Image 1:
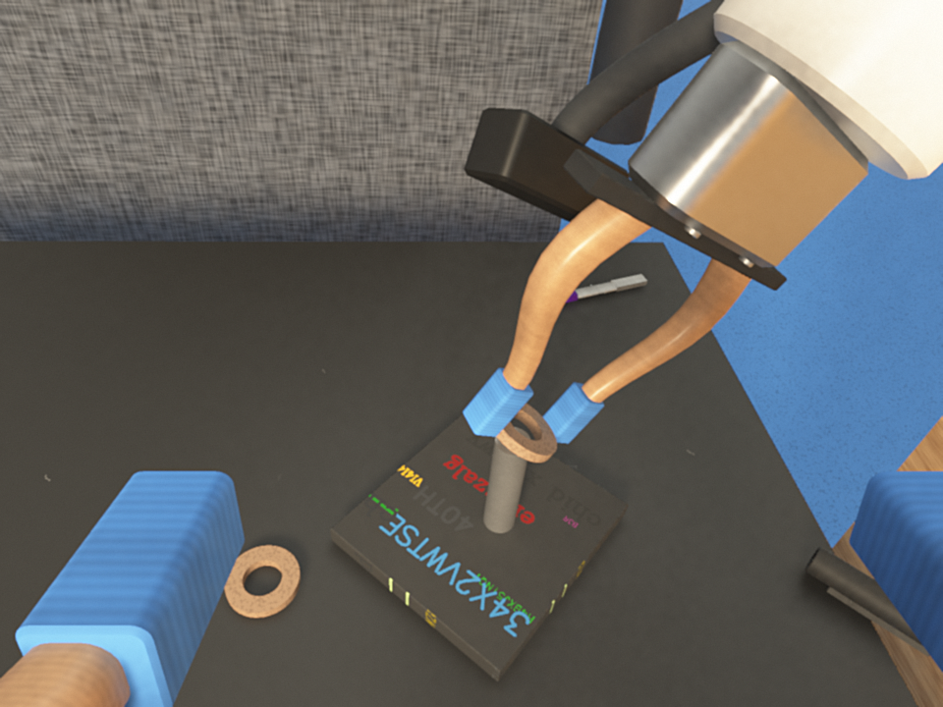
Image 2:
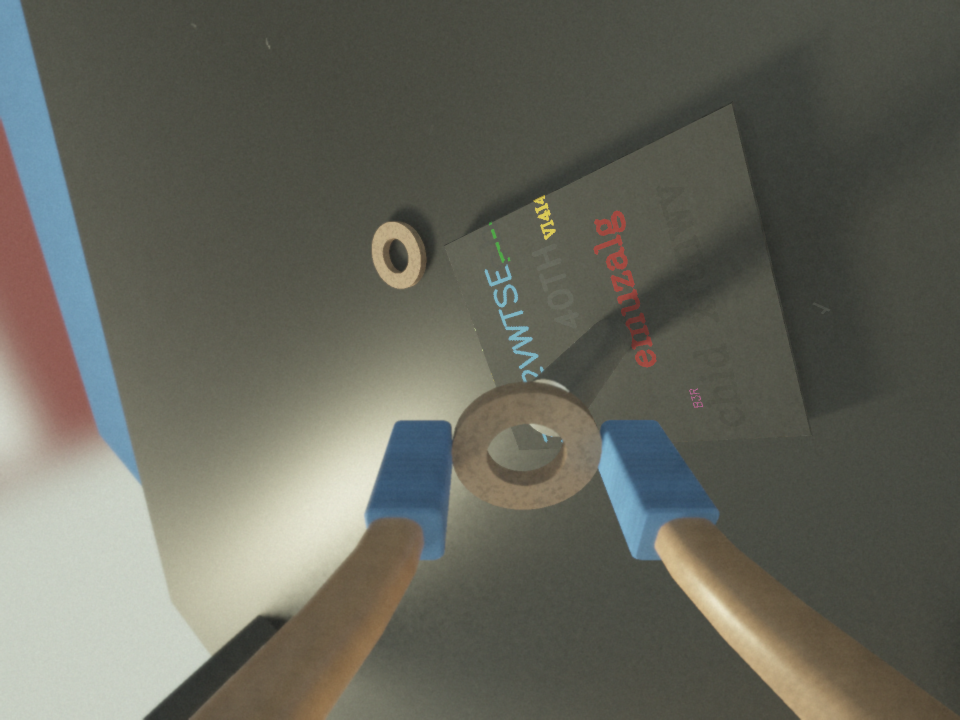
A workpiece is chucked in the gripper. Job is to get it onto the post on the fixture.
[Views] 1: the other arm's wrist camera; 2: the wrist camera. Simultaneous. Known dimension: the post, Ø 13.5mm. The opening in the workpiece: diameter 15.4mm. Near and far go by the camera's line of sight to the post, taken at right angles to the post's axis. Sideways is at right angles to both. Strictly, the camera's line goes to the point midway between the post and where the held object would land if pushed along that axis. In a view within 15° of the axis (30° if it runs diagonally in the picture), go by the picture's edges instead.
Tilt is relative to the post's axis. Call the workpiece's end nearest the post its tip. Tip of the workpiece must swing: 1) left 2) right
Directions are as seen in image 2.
2
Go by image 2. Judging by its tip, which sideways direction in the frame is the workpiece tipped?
Left
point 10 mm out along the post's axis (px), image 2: (528, 430)
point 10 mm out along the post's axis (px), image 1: (516, 423)
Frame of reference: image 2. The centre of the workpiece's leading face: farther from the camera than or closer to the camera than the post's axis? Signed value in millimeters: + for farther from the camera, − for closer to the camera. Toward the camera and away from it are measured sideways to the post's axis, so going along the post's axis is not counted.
3.5
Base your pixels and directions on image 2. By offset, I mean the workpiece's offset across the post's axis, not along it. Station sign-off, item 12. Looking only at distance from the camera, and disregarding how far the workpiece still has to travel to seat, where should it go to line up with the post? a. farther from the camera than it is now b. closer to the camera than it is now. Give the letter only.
b
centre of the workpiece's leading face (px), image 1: (518, 431)
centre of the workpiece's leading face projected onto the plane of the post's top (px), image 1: (515, 448)
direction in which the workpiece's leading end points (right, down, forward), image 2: [0.00, -0.45, 0.90]
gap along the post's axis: 9.4 mm
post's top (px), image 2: (548, 408)
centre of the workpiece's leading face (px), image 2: (524, 442)
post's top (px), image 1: (513, 440)
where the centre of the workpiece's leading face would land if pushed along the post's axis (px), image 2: (542, 420)
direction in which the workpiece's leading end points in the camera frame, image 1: [-0.56, 0.71, 0.43]
